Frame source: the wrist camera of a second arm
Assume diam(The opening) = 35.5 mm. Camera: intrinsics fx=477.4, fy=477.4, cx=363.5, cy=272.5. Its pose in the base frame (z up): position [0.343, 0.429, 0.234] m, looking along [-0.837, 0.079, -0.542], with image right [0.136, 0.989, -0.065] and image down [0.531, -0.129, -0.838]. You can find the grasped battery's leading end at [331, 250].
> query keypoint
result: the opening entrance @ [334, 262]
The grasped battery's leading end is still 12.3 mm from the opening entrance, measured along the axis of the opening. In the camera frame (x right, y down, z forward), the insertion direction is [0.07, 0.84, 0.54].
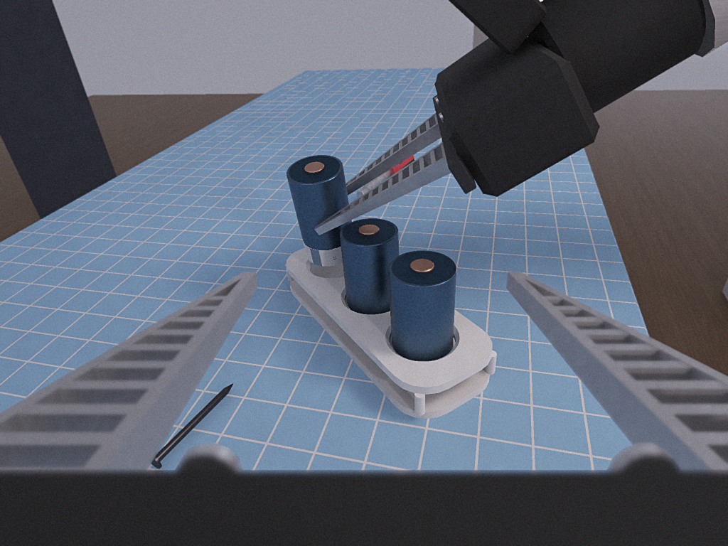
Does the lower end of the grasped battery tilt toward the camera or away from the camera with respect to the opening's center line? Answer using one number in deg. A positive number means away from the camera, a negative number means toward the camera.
9

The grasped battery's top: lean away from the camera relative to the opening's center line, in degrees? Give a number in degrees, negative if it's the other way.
-9

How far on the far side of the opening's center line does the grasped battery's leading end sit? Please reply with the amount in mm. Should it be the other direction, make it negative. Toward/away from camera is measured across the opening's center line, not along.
-5

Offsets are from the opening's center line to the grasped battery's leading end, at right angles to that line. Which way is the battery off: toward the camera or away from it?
Toward the camera, 5 mm.

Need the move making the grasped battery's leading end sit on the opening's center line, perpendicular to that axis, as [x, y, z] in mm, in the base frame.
[-4.6, 1.6, 0.0]

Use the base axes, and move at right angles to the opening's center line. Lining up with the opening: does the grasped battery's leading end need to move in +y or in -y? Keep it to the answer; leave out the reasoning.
+y

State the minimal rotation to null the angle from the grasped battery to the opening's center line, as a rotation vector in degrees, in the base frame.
[-4, -9, 0]

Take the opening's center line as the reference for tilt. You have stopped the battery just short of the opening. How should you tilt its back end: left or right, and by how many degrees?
Right, 4°
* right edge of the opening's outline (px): [360, 259]
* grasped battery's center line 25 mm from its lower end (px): [324, 219]
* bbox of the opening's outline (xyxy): [308, 249, 360, 276]
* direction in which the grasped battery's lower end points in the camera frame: [0.11, 0.74, 0.67]
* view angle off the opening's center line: 59°
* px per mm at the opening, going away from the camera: 0.8
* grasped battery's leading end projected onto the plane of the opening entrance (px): [332, 265]
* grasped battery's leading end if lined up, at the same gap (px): [332, 246]
